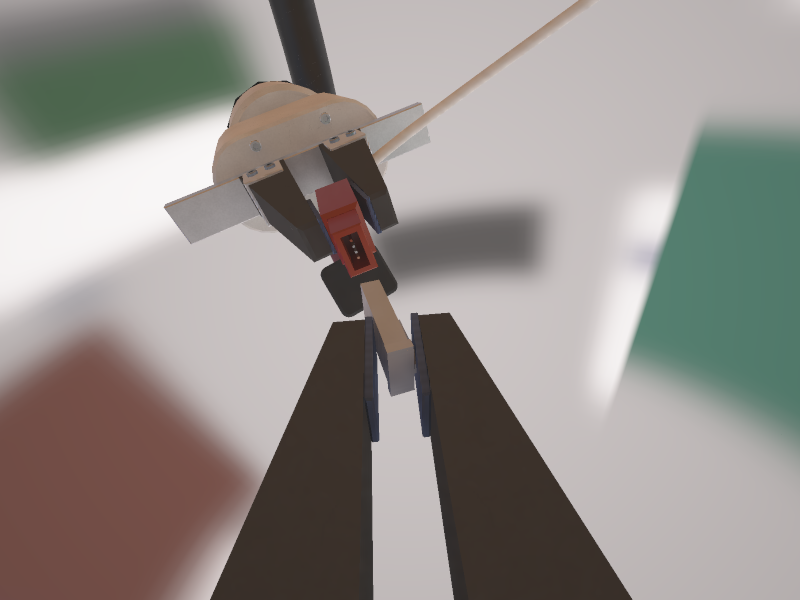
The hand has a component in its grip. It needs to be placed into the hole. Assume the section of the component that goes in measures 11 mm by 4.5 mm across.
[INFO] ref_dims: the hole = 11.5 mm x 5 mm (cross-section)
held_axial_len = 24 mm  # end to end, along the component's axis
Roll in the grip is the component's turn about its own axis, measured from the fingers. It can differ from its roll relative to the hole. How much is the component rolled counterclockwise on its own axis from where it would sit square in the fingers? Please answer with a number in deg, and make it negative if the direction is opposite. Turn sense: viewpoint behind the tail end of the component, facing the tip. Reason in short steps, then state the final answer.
Across its tip, its midline runs from (362, 301) to (380, 297)
Square in the fingers, that would run from (362, 301) to (380, 297)
So it's rolled about 0°
Final answer: 0

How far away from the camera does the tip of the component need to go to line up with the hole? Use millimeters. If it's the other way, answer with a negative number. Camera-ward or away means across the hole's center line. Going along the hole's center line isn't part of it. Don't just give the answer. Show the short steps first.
Tip at (371, 299), hole at (355, 251)
Gap along the axis ≈ 20.6 mm
Pushed straight in, it lands at (357, 259)
Its miss has a component of 7.5 px farther from the camera
Scale that way ≈ 3.08 px/mm
Offset = 7.5 / 3.08 = 2.4 mm
Final answer: -2.4

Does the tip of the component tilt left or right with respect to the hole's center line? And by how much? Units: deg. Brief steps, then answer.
Tip at (371, 299)
20 mm back along its center line: (395, 358)
If it were straight, that would be at (391, 356)
The difference has a component of 4.2 px right
At about 5.1 px/mm, that's 4.2 / 5.1 = 0.8 mm
Its tail end leans asin(0.8 / 20) = 2° that way, so its tip points left
Final answer: left, 2°

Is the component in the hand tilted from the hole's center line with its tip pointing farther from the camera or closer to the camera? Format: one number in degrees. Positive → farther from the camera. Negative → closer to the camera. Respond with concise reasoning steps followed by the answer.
If it were straight, the component would be seen about 37° from end-on
It's seen about 39° from end-on
Its tail end leans 39 - 37 = 2° farther from the camera, so its tip points closer to the camera
Final answer: -2

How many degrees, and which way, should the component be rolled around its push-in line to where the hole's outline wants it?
14° counterclockwise.

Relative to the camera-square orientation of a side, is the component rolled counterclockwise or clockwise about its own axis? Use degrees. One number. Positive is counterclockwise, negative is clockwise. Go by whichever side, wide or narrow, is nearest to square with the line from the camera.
-13

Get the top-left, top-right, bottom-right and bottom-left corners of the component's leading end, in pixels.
(359, 282), (378, 278), (382, 314), (364, 318)

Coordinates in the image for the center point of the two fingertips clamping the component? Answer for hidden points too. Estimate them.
(393, 336)

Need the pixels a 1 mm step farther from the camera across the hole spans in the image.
3.1
